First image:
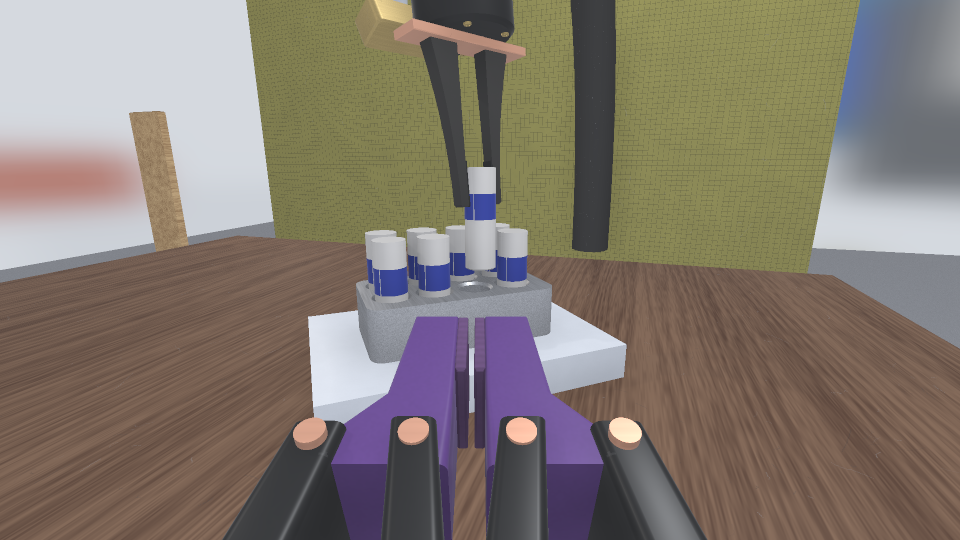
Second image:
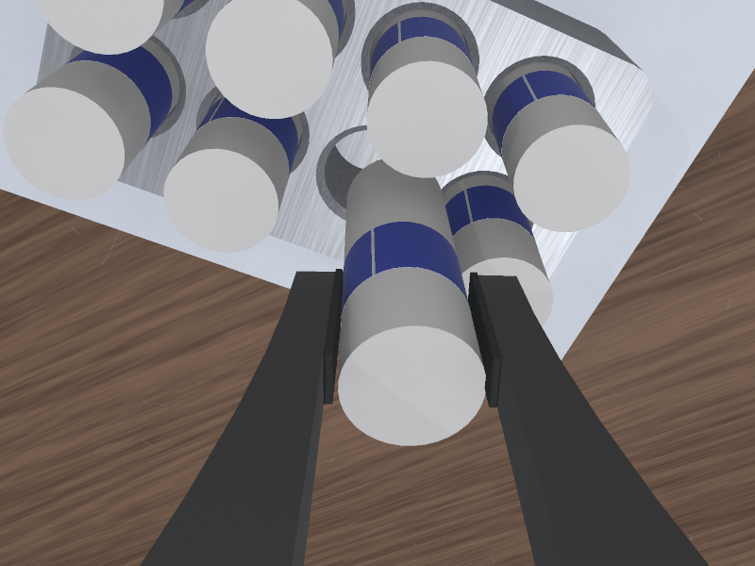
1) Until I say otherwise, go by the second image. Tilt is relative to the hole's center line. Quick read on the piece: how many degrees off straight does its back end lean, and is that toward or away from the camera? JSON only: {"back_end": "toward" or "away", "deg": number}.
{"back_end": "toward", "deg": 2}
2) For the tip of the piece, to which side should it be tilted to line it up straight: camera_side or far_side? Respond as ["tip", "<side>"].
["tip", "camera_side"]
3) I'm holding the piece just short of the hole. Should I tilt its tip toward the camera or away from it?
Toward the camera.
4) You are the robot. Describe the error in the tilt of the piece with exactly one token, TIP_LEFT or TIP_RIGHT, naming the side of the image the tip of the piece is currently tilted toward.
TIP_LEFT
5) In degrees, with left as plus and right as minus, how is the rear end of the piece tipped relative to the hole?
-2°
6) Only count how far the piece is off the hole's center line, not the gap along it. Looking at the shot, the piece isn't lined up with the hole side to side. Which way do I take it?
Left
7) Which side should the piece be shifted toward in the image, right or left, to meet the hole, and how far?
Left, 6.0 mm
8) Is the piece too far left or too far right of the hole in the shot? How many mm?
Right, 6.0 mm
